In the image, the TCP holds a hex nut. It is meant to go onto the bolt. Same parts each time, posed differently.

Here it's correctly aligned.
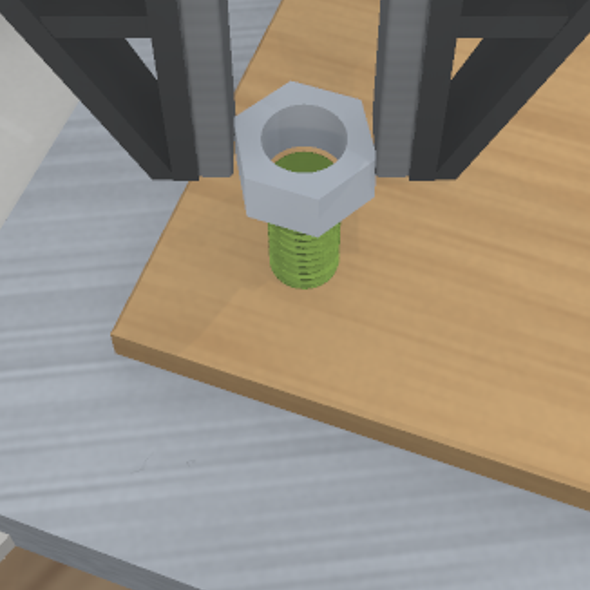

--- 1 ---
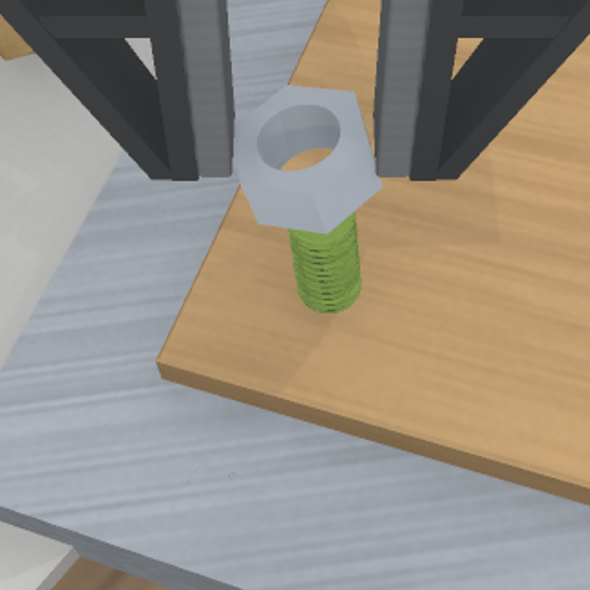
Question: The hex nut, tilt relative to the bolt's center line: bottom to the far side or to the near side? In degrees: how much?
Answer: 3° to the near side
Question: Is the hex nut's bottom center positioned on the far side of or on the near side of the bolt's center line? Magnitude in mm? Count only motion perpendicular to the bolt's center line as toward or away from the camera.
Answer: 3.6 mm to the near side
